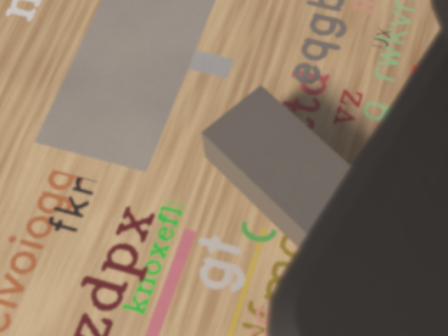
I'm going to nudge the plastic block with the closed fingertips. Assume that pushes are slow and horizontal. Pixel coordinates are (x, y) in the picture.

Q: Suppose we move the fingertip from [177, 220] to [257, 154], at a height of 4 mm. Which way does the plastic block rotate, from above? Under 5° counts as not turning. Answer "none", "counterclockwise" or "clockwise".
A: clockwise
